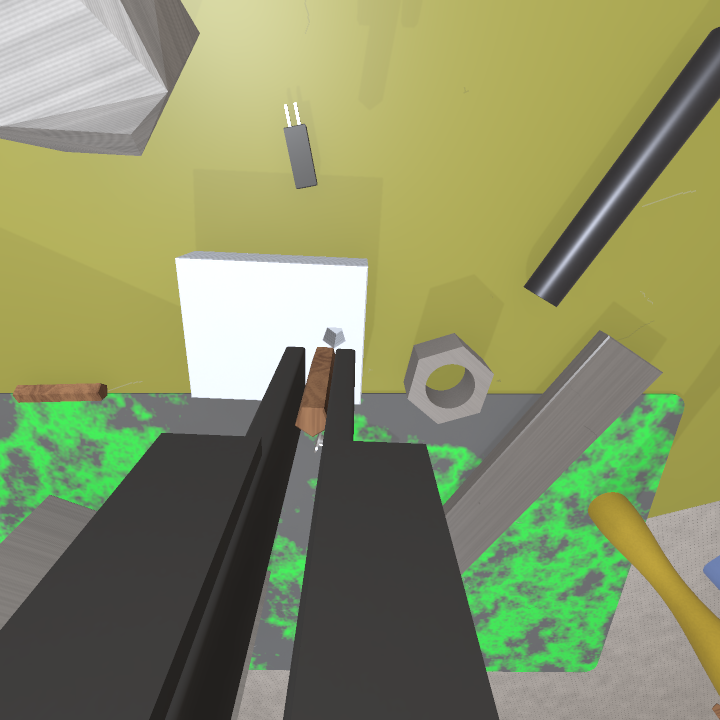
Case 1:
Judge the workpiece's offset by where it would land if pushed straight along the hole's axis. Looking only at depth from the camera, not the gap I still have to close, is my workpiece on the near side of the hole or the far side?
It's on the near side.
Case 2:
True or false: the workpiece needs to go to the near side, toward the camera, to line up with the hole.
False
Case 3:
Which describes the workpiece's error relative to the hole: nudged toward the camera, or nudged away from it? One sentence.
It's nudged toward the camera.
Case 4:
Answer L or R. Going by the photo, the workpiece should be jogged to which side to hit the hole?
R
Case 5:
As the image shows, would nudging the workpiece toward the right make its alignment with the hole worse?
No
